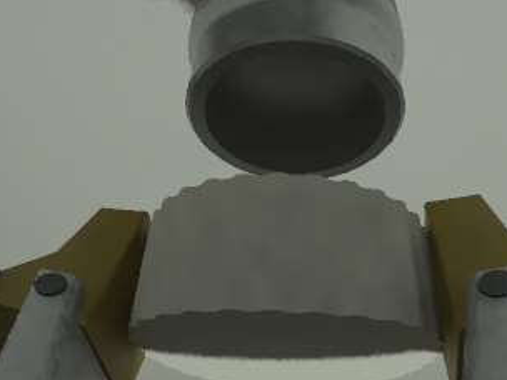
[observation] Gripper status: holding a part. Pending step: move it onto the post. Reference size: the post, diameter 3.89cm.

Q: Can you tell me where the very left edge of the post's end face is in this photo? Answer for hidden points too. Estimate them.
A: [189, 115]

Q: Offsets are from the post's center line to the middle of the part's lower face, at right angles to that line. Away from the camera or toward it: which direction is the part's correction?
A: Toward the camera.

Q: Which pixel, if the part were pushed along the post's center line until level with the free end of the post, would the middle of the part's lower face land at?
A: [289, 152]

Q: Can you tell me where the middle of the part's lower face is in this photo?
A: [288, 248]

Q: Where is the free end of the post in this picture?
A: [295, 120]

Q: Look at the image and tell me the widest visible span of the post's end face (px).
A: 212 px

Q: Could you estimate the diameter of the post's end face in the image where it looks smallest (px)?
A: 139 px

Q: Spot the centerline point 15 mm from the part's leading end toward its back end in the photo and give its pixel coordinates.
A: [286, 331]

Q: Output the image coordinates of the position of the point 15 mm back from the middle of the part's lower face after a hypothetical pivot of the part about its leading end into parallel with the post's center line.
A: [287, 331]

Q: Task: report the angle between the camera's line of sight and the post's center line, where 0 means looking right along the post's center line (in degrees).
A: 48 degrees

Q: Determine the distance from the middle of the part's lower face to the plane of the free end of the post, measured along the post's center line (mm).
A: 20.7 mm

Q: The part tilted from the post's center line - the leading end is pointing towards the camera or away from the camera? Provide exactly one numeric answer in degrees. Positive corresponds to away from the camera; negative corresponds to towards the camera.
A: 0
